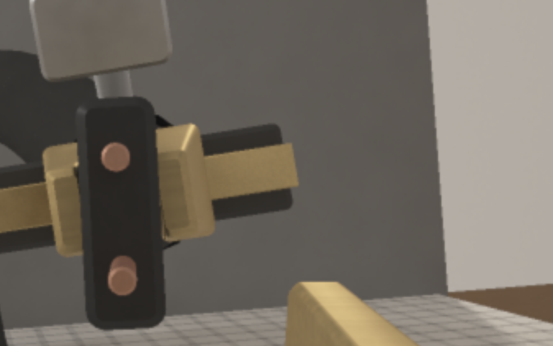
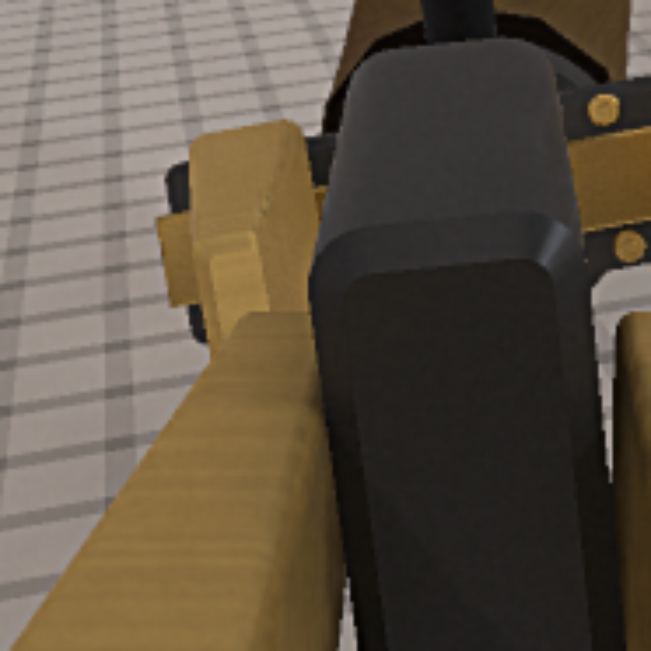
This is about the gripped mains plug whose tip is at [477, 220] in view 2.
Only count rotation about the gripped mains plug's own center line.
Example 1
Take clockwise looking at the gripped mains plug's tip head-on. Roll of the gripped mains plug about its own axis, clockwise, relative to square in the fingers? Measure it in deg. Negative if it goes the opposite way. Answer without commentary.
6
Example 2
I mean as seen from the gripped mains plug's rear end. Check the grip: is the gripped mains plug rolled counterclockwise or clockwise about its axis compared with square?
Counterclockwise
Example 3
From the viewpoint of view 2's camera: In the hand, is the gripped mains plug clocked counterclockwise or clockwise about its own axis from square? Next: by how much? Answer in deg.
Counterclockwise, 6°
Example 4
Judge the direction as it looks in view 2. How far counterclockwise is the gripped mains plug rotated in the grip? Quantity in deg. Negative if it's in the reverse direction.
6
